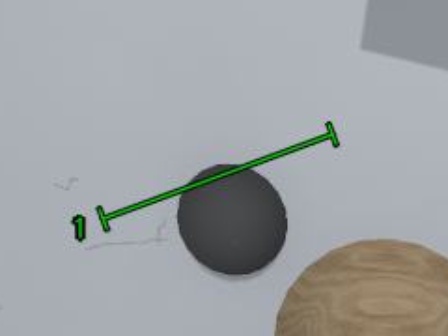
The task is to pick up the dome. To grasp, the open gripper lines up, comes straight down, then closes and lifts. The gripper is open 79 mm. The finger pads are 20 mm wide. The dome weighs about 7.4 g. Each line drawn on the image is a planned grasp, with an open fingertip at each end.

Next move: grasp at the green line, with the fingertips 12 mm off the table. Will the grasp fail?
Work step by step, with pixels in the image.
Open fingertips: (103, 218) and (332, 134)
Way in: clear.
The fingers overlap it by 5 mm from their tips.
They meet a corner or a slope.
That's too steep for friction to hold.
Answer: Yes.
